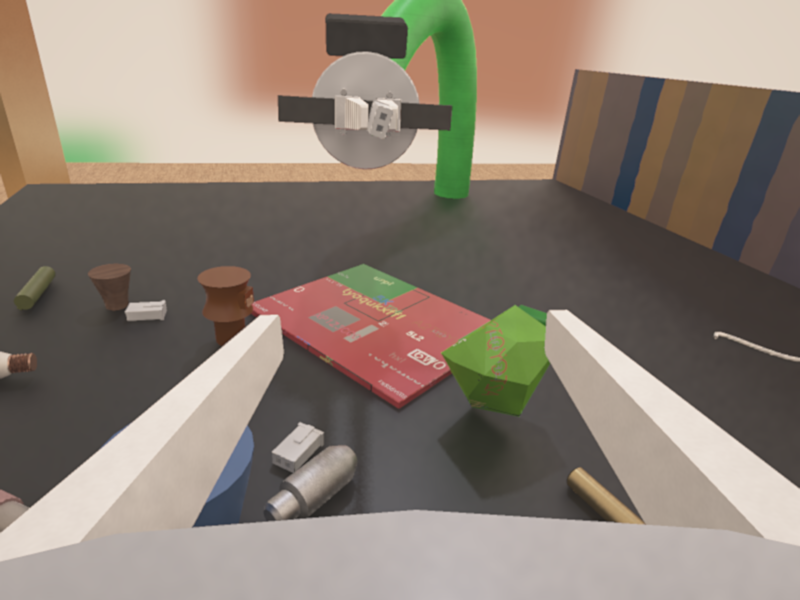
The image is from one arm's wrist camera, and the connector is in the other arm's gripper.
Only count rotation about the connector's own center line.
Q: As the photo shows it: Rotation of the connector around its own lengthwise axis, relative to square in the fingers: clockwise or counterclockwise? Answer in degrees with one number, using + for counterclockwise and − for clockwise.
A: -15
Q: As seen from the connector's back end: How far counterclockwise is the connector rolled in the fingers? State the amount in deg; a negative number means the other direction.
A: 15
